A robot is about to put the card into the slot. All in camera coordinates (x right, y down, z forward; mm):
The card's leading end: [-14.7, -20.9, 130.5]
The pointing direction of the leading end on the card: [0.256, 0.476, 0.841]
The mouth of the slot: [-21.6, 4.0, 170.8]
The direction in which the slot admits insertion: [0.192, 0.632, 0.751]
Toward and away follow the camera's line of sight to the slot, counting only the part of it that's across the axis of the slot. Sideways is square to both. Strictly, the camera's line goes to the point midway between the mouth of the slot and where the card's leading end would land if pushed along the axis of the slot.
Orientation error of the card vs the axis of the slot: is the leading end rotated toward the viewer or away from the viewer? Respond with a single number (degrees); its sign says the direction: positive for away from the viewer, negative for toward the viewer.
8

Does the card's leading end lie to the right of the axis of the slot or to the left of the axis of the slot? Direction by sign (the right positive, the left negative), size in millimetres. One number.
12.3

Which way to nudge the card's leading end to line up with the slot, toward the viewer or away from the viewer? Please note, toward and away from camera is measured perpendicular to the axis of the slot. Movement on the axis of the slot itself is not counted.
Away

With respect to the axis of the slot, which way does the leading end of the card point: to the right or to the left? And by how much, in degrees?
7° right
